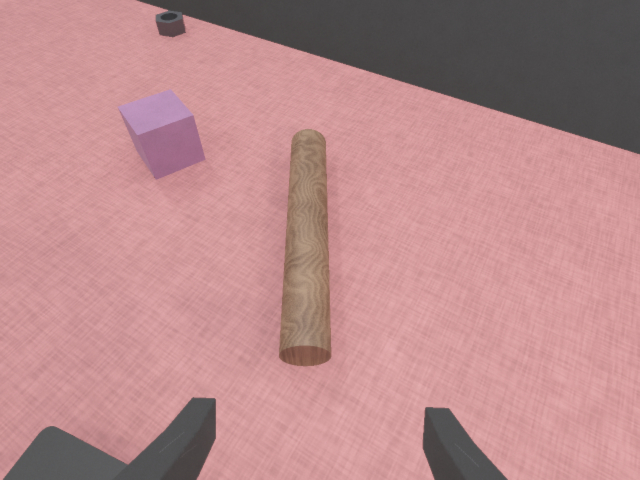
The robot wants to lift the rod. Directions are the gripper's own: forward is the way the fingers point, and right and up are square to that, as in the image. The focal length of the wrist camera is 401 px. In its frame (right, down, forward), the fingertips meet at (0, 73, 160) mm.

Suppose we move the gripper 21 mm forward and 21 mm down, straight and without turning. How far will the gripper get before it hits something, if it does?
All the way

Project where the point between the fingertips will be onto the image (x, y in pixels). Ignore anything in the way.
(318, 440)

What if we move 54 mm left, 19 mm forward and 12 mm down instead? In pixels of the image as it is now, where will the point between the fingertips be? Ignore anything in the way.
(200, 420)

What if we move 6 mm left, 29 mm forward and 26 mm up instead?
(309, 335)
